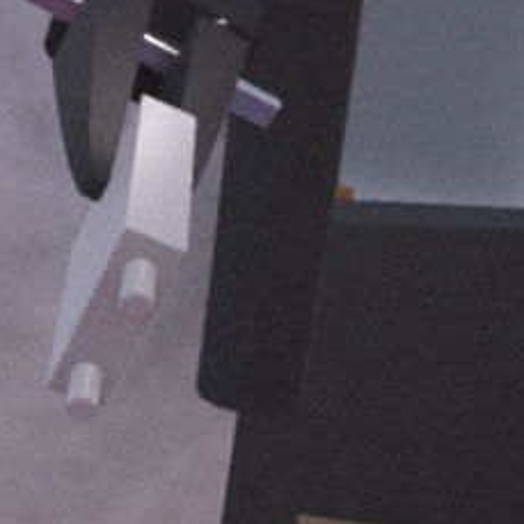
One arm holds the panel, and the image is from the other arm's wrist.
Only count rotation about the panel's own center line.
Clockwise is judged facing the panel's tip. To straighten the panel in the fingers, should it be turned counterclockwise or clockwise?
Clockwise

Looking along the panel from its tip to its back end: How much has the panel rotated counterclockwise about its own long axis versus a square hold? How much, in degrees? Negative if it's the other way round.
4
